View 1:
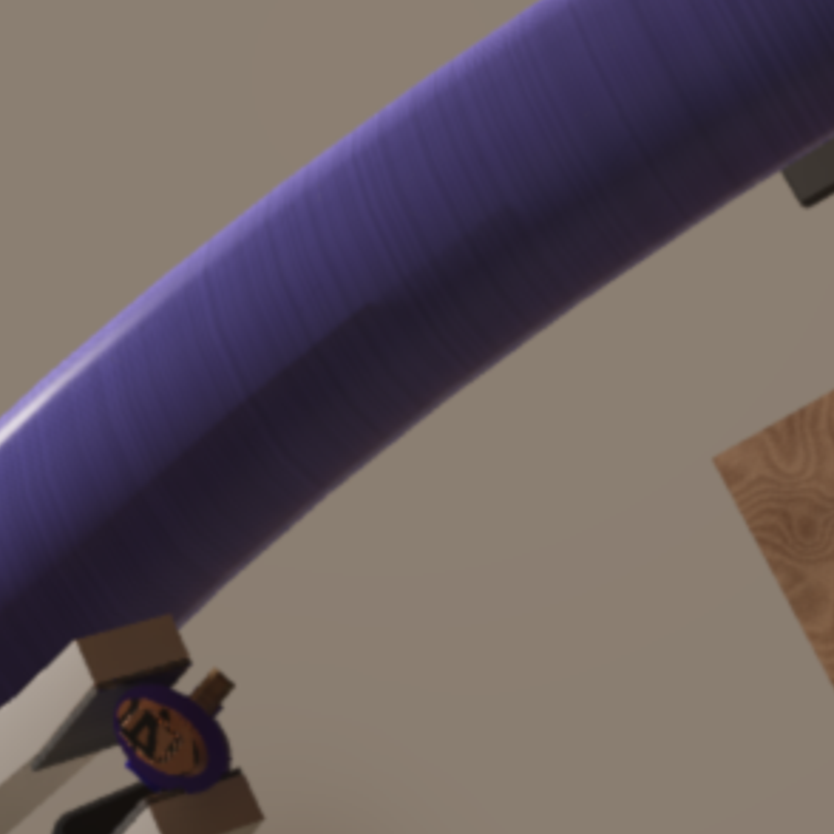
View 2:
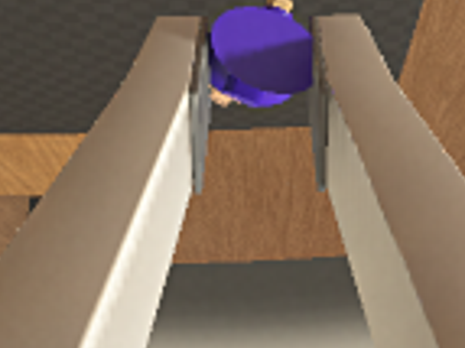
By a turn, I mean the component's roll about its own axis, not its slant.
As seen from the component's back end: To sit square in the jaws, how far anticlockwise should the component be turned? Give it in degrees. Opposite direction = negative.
23.2
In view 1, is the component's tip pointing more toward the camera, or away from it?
toward
